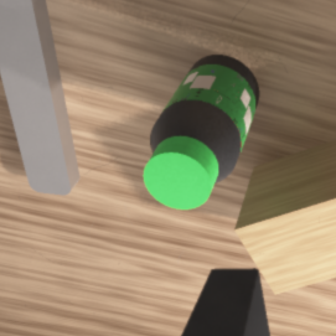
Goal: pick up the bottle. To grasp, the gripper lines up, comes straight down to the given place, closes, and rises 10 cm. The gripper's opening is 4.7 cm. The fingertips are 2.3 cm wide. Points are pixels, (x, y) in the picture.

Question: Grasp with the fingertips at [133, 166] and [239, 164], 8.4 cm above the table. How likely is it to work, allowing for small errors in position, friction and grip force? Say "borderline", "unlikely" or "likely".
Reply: likely
